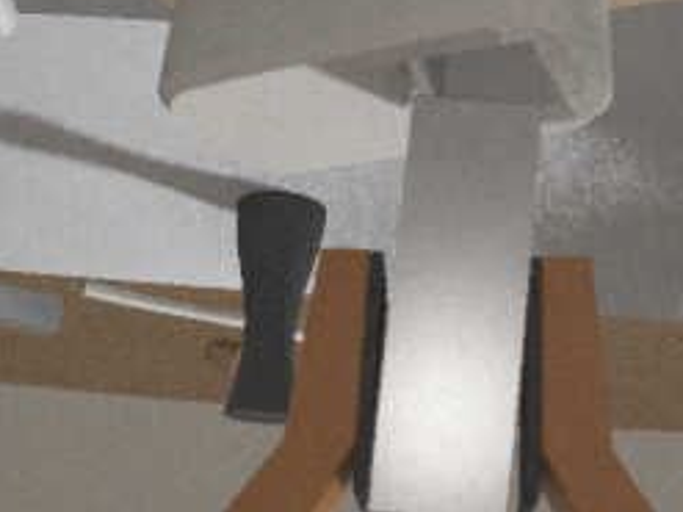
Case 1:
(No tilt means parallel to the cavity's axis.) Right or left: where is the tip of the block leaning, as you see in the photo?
right

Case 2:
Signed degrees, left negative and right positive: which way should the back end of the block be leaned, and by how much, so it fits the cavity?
+4°

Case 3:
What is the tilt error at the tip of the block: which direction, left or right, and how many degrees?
Right, 4°

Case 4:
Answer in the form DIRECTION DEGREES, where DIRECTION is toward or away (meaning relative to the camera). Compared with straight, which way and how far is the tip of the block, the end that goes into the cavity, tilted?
toward 11

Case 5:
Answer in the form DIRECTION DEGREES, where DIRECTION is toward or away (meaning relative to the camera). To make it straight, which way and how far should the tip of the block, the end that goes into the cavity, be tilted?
away 11

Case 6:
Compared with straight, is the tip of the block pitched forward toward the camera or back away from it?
The tip is pitched forward toward the camera.
